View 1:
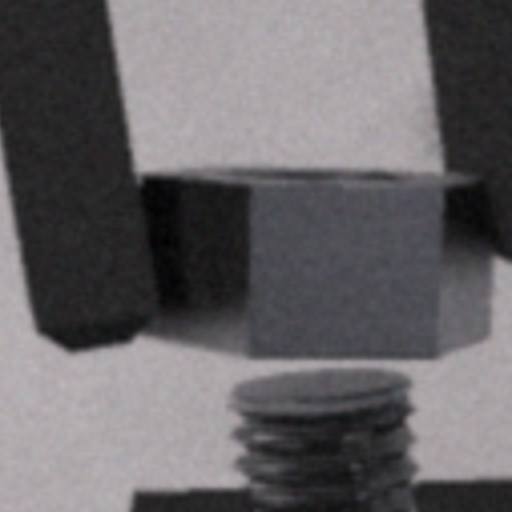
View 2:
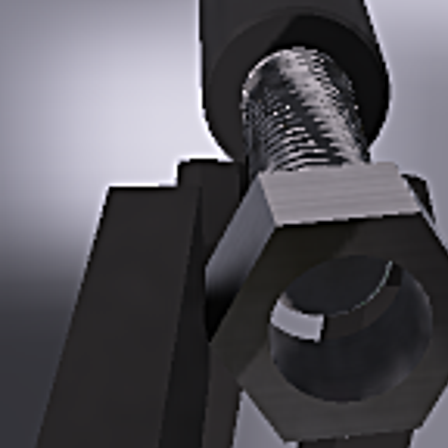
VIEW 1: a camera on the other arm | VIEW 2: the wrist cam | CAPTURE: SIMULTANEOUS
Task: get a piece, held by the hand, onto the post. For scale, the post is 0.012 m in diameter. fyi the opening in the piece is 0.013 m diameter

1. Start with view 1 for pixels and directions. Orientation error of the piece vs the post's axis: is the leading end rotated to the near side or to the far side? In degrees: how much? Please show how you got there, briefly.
If it were straight, the piece would be seen about 82° from end-on
It's seen about 83° from end-on
Its tail end leans 83 - 82 = 1° to the far side, so its leading end points to the near side
So: 1° to the near side
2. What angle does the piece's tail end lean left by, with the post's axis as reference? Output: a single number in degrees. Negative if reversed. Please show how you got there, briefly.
Leading end at (316, 339)
10 mm back along its center line: (320, 178)
If it were straight, that would be at (305, 179)
The difference has a component of 15.8 px right
At about 16.34 px/mm, that's 15.8 / 16.34 = 1.0 mm
Its tail end leans asin(1.0 / 10) = 6° that way, so its leading end points left
So: -6
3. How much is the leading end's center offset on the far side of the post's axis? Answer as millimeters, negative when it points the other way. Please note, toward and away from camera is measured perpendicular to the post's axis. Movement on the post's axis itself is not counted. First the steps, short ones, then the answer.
View 1: leading end at (316, 339), post at (319, 382)
View 2: leading end at (327, 271), post at (324, 258)
Let g be the gap along the axis, d the offset away from view 1's camera, and s the offset to the right in view 1
s ≈ 0.0 mm
In view 1 it looks 2.7 mm out along the axis: 0.99 g + 0.16 d = 2.7
In view 2 it looks 1.1 mm out along the axis: 0.45 g - 0.86 d + 0.25 s = 1.1
Solving: g = 2.7 mm, d = 0.1 mm
So: +0.1
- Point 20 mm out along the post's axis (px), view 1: (296, 59)
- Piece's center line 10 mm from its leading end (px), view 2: (350, 329)
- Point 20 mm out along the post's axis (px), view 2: (346, 379)
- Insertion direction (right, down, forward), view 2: [-0.03, -0.41, 0.91]
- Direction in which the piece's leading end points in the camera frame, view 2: [-0.12, -0.40, 0.91]
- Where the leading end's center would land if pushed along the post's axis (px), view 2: (324, 257)
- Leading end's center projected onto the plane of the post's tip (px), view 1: (319, 382)
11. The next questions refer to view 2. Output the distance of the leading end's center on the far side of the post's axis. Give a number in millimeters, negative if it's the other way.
-0.1
